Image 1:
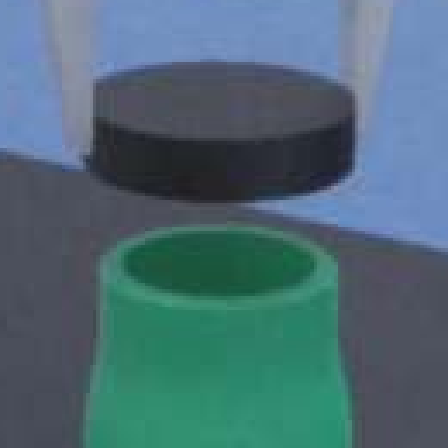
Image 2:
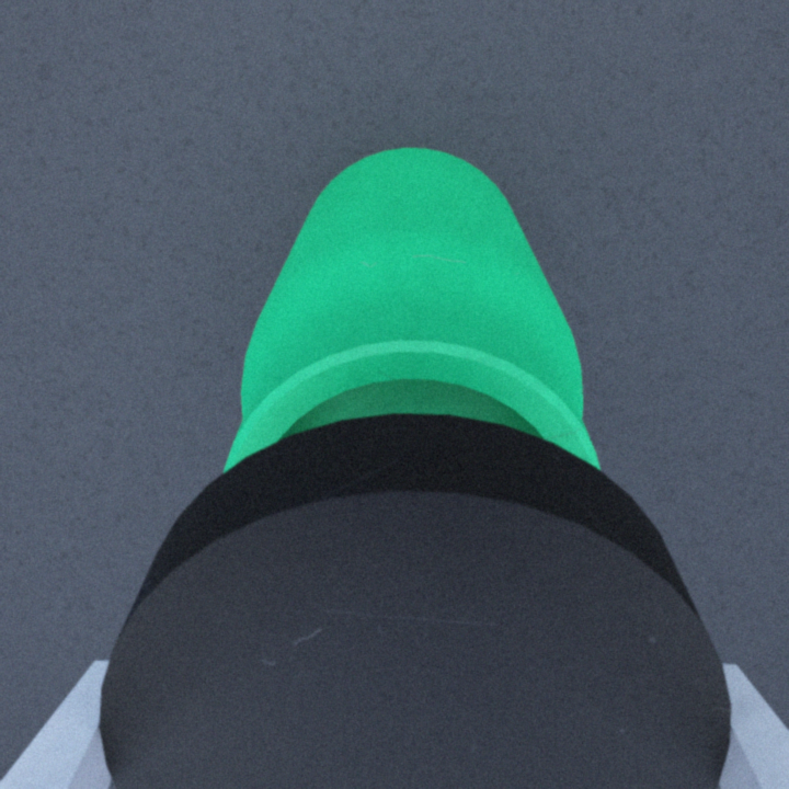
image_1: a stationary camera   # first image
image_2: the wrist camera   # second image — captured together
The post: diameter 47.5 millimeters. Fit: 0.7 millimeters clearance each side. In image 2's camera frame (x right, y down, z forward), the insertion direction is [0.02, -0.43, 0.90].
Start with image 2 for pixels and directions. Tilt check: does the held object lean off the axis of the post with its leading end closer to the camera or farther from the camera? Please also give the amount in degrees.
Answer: 0°

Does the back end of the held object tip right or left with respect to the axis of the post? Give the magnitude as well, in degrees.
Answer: 0°

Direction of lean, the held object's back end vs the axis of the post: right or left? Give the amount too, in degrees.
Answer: 0°

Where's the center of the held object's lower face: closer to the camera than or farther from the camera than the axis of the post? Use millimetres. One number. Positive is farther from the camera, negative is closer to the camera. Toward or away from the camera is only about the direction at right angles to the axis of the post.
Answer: 0.6

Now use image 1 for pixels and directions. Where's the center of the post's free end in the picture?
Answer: (219,262)

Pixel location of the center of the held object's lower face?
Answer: (219,160)

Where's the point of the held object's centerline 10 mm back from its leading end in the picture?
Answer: (219,111)

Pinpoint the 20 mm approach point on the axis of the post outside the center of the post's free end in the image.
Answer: (220,167)

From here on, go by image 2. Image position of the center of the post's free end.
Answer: (411,522)

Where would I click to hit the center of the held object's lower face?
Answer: (412,650)

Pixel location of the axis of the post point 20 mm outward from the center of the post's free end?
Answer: (412,636)

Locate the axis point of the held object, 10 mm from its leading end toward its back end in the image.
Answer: (412,731)

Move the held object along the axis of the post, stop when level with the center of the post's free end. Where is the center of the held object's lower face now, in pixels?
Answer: (412,526)

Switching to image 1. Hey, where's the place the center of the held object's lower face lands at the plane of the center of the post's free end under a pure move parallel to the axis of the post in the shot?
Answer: (218,261)
